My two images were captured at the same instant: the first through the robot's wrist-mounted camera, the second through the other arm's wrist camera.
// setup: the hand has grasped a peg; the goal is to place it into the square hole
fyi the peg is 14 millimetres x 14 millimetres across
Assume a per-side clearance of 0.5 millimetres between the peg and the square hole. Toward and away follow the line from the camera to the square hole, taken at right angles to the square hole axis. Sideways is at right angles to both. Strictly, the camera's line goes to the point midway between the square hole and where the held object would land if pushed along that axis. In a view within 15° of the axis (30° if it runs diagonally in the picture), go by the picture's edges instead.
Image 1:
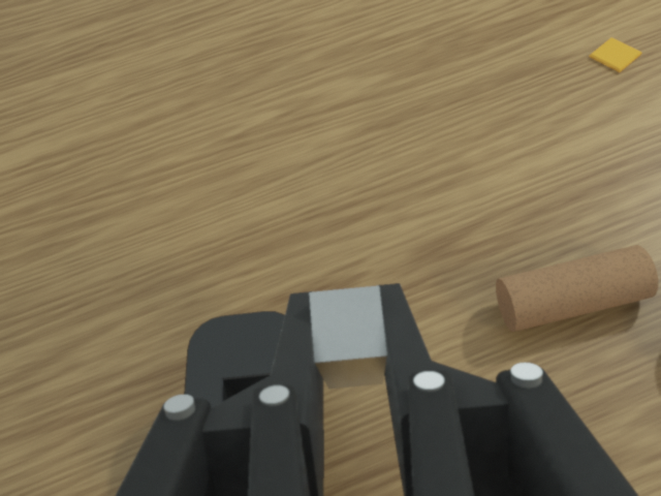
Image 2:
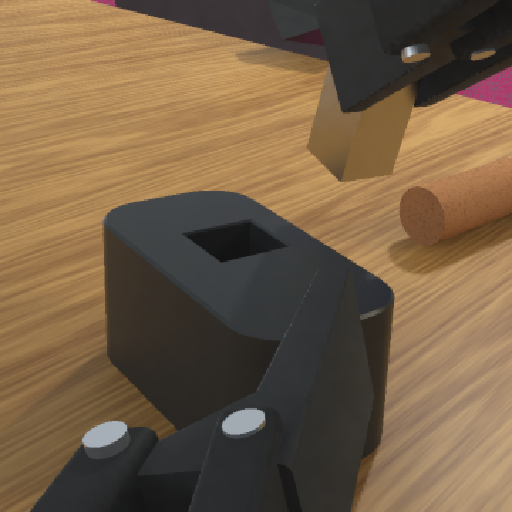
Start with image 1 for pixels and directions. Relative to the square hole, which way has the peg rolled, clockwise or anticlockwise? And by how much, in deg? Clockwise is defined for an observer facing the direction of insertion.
0.0 deg

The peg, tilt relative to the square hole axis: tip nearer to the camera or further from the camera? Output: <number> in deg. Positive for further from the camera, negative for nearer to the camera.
14.6

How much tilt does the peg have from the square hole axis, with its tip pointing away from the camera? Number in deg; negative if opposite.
14.6

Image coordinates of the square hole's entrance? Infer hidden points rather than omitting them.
[248, 402]

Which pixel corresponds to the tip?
[353, 359]

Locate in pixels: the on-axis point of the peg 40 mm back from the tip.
[348, 328]

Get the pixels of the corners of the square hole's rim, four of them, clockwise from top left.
[222, 379], [274, 373], [275, 426], [220, 431]

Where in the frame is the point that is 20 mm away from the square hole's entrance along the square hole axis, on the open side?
[230, 374]

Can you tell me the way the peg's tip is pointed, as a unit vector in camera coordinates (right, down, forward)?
[0.06, 0.33, 0.94]

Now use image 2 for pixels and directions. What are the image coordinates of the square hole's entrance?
[237, 239]

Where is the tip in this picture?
[349, 161]

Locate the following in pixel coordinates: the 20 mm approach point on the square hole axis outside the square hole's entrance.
[239, 146]

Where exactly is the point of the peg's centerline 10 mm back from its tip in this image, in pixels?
[360, 123]

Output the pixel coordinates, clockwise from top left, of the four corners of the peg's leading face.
[306, 148], [356, 142], [391, 174], [340, 182]

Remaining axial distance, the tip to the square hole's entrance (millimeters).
10.8 mm

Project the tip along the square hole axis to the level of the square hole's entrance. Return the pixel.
[346, 205]

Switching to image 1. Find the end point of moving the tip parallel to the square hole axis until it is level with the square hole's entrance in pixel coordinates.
[356, 375]

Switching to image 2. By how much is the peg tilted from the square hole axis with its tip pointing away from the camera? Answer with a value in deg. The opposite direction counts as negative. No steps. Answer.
10.8

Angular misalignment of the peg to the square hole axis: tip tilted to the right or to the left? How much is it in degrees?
Left, 10.1 deg
